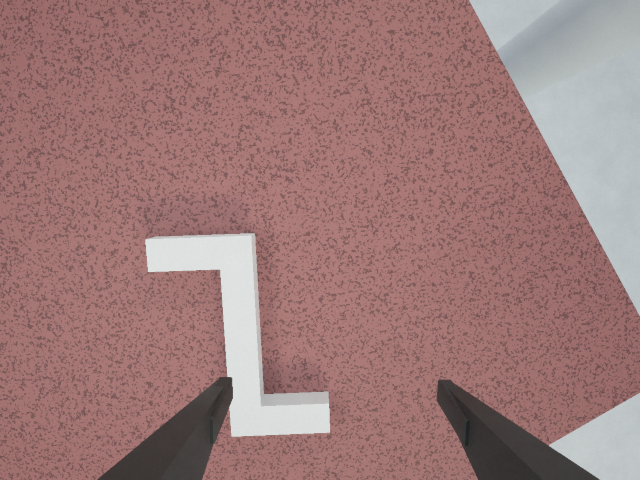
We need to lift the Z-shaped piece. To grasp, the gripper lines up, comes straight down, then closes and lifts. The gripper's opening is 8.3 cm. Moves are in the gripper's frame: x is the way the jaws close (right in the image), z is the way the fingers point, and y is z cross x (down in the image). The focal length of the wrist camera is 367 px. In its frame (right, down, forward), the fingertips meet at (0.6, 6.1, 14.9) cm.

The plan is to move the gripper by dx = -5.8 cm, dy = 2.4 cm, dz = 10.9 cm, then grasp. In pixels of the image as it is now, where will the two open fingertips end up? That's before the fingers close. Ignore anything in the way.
(184, 338) and (302, 340)

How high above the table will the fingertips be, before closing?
1.3 cm

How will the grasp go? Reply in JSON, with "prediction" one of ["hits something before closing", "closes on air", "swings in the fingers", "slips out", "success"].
{"prediction": "success"}

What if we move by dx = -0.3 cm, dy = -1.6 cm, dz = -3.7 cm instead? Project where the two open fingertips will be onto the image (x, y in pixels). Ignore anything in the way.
(196, 400) and (471, 402)

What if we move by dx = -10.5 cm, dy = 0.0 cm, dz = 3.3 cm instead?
(31, 351) and (202, 353)
